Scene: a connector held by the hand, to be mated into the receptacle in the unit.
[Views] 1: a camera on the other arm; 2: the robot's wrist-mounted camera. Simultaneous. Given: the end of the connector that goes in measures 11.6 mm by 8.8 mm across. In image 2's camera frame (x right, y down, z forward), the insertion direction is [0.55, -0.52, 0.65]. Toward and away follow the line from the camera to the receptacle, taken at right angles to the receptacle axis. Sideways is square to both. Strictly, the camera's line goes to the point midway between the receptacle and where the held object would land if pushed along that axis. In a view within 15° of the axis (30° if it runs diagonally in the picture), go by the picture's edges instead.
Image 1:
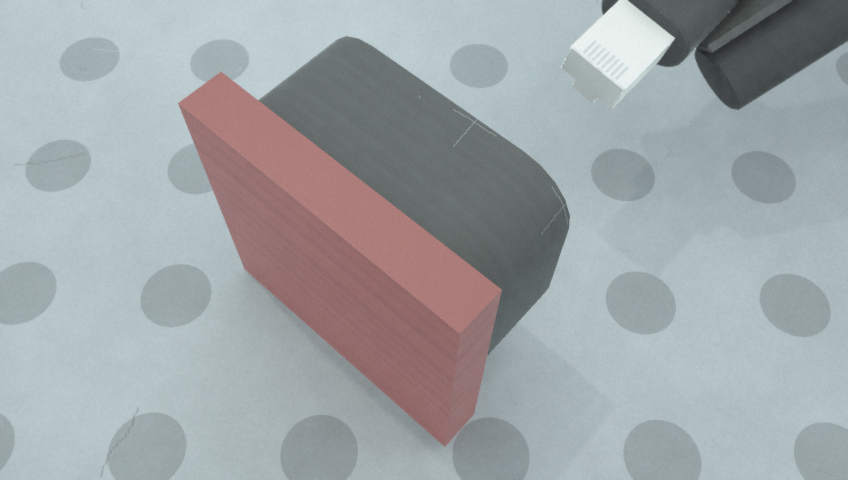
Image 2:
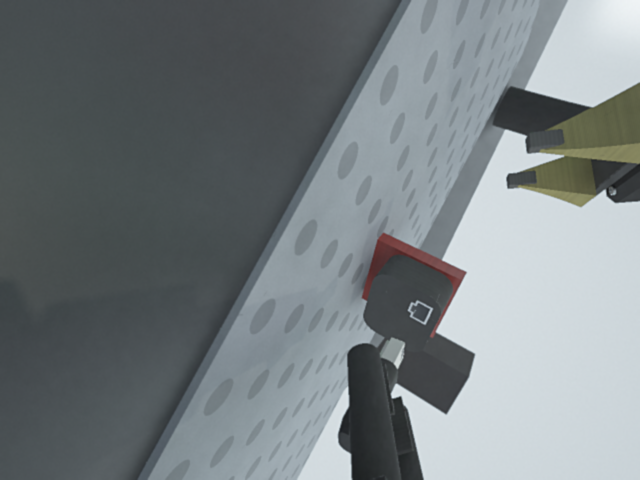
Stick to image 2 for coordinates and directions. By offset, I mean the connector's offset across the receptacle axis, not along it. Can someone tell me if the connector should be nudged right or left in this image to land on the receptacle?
It should be nudged right.
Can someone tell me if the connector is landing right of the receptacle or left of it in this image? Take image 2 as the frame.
It's landing left of it.
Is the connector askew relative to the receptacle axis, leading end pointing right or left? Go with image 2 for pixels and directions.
left
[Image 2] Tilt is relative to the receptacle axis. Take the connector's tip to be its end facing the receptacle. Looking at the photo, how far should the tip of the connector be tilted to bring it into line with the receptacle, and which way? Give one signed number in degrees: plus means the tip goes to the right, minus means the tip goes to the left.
3°
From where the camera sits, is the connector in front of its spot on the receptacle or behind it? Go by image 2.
behind
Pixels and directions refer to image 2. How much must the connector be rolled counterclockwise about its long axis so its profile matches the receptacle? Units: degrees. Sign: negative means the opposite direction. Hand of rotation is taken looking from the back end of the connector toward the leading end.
-11
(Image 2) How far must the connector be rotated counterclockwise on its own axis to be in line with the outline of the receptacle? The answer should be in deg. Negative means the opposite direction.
-11
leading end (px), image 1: [591, 78]
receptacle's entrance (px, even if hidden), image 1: [496, 173]
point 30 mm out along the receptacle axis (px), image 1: [608, 65]
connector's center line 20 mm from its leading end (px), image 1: [658, 11]
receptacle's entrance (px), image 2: [421, 312]
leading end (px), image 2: [397, 347]
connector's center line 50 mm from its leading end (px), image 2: [352, 436]
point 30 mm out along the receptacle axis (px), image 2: [398, 352]
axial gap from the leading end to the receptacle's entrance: 26.9 mm
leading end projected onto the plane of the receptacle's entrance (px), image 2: [418, 312]
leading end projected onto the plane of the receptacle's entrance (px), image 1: [490, 175]
